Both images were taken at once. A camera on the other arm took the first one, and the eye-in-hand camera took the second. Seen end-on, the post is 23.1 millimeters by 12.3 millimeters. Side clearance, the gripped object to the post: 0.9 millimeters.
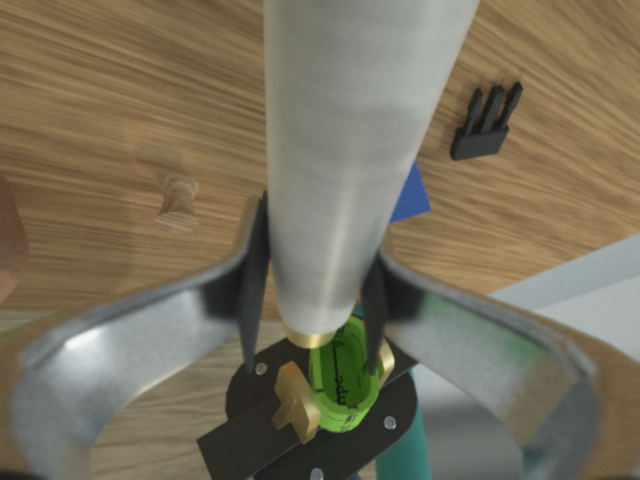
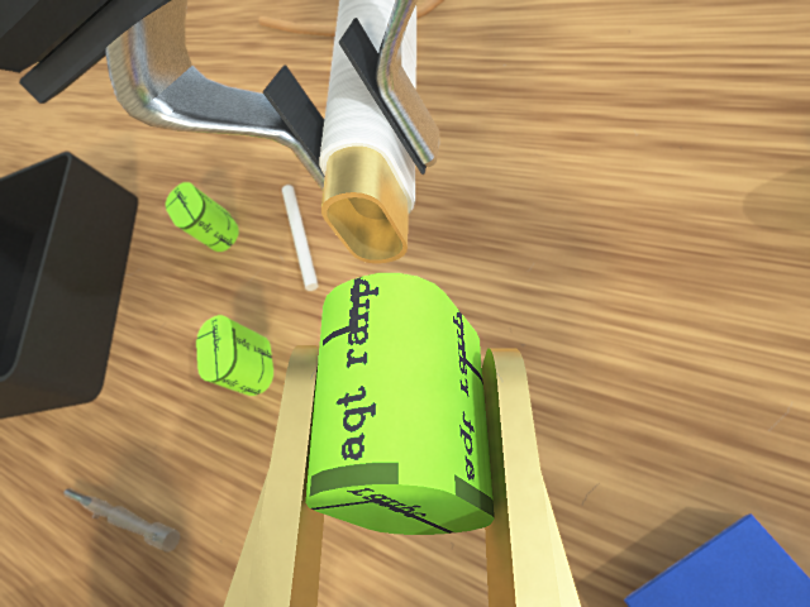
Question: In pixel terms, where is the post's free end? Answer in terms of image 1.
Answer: (305, 299)
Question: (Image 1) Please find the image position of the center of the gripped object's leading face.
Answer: (344, 360)
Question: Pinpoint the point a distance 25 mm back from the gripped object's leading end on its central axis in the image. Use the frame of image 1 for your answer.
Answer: (336, 384)
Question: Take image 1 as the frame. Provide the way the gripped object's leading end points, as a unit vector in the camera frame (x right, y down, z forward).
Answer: [0.06, -0.58, -0.81]
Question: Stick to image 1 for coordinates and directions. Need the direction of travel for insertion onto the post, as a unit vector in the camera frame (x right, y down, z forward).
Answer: [0.10, -0.55, -0.83]
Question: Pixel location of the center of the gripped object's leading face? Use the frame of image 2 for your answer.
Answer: (405, 326)
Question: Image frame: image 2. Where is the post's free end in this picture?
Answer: (366, 231)
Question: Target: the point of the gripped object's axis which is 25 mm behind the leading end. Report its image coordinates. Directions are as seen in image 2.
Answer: (406, 492)
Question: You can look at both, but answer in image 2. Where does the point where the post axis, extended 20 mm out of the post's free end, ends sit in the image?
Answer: (360, 320)
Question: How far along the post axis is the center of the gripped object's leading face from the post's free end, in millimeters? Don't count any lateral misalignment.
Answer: 27 mm
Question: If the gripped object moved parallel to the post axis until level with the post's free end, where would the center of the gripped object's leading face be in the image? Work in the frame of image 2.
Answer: (407, 190)
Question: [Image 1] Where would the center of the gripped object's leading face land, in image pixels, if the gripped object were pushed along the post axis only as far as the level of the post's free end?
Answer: (362, 325)
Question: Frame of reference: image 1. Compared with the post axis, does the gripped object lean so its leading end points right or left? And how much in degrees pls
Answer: left, 3°
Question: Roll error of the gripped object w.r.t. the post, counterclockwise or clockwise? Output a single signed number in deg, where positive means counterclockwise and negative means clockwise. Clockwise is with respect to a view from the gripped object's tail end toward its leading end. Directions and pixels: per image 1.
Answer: 7
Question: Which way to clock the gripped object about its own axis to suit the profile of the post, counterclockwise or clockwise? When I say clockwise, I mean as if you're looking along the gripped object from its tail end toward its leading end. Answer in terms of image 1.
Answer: clockwise
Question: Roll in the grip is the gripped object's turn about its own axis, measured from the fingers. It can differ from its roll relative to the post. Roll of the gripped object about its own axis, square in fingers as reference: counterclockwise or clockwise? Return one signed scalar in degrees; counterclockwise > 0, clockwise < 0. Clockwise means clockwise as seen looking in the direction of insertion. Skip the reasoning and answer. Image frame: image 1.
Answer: 27
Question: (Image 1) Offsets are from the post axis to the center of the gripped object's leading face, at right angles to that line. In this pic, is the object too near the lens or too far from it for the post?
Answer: Too near
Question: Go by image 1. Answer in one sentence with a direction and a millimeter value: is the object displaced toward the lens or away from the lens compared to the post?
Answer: It is displaced 2 mm toward the lens.
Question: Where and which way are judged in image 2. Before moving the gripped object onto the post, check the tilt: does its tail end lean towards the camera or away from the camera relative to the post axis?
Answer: towards
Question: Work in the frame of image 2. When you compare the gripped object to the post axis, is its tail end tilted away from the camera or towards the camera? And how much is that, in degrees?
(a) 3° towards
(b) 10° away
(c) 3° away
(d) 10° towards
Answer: a
